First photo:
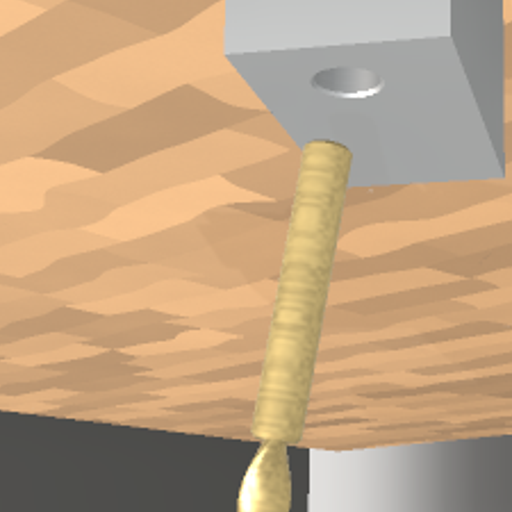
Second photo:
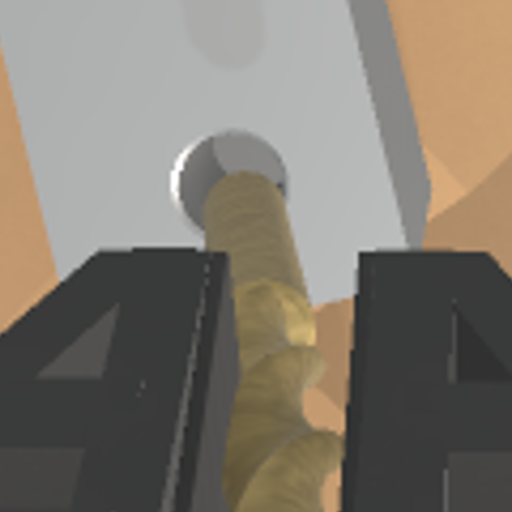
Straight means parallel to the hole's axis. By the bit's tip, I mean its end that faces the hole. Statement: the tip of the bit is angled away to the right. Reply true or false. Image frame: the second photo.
false

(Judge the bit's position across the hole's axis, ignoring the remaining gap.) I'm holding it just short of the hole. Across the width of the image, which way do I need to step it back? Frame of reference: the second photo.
To the left.
